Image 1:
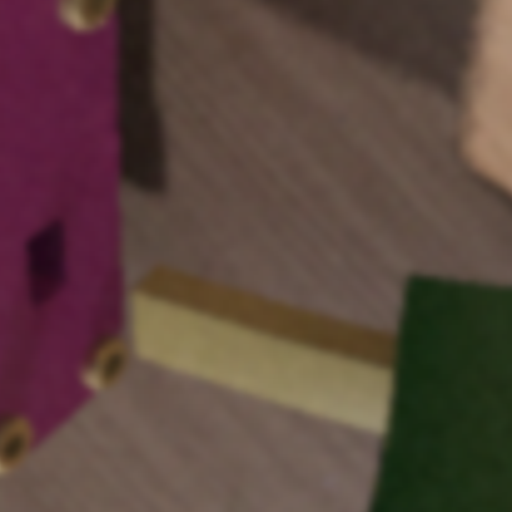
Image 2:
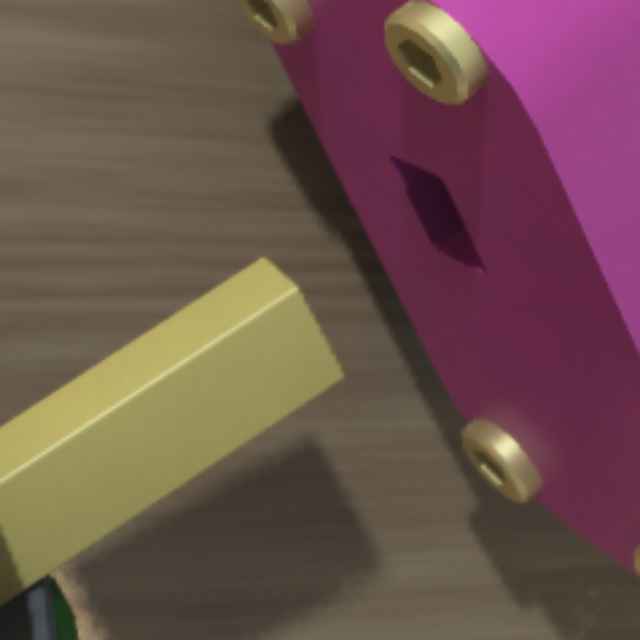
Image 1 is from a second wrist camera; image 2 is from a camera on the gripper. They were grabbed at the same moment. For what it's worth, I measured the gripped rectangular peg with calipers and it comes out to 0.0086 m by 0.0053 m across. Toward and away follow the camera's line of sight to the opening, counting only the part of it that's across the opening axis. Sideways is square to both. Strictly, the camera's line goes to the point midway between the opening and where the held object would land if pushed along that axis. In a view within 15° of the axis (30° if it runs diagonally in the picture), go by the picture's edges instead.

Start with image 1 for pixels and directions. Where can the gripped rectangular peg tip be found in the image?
(146, 308)
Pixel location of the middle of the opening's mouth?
(47, 263)
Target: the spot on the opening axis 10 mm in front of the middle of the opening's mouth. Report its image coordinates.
(121, 299)
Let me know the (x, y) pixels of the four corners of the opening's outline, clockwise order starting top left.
(25, 240), (62, 215), (68, 285), (32, 311)
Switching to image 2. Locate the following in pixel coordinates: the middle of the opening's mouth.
(437, 214)
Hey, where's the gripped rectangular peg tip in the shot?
(305, 315)
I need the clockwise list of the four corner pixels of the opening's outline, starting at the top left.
(387, 153), (441, 177), (489, 277), (433, 248)
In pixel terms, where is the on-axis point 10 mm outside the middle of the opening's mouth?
(337, 292)
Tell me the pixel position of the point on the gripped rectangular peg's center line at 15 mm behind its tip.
(134, 427)
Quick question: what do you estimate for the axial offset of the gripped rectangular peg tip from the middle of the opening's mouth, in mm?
12.9
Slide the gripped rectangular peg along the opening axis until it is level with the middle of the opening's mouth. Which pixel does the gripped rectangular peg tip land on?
(435, 213)
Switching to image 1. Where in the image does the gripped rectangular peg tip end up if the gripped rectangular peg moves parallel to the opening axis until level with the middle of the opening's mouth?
(48, 262)
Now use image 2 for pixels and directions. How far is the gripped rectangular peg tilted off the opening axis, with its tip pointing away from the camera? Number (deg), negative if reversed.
-6
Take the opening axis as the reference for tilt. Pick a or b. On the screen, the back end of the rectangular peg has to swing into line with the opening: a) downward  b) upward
a
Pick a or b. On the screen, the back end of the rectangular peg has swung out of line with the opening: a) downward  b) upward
b
